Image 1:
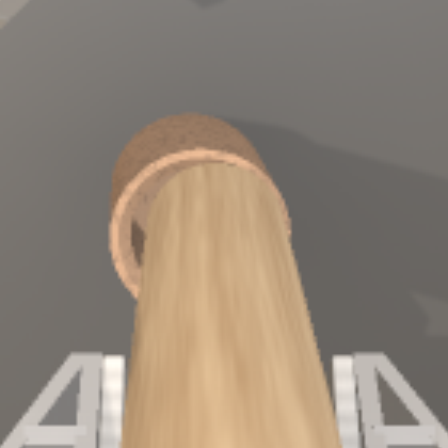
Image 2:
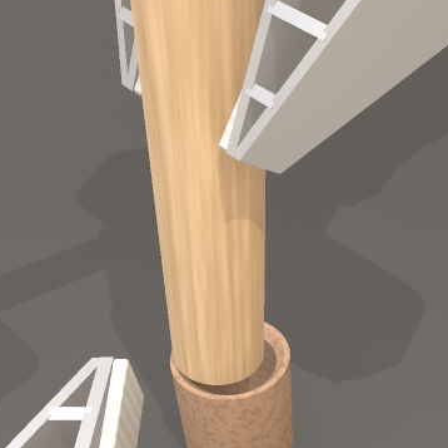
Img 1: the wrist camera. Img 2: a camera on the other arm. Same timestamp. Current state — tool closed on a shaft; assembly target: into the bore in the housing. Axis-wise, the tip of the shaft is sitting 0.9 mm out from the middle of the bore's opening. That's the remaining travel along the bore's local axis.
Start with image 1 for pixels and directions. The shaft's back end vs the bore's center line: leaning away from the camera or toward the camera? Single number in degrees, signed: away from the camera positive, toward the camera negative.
1

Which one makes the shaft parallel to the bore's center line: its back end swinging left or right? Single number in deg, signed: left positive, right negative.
-4

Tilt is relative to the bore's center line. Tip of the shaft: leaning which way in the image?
Right

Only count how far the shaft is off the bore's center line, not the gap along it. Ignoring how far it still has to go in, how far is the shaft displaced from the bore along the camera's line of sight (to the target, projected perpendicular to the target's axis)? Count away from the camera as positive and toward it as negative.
-1.0 mm

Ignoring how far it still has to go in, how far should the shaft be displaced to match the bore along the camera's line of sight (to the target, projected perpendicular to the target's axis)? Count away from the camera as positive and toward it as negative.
+1.0 mm
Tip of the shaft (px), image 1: [215, 229]
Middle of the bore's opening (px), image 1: [200, 237]
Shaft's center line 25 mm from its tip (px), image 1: [219, 283]
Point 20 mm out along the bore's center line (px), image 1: [210, 276]
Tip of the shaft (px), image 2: [218, 351]
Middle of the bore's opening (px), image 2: [230, 355]
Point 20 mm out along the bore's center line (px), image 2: [222, 292]
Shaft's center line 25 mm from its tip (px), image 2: [214, 272]
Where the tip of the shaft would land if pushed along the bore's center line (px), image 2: [219, 354]
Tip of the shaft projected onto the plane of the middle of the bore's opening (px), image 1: [215, 227]

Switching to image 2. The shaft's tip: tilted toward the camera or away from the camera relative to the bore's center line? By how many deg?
Away, 2°
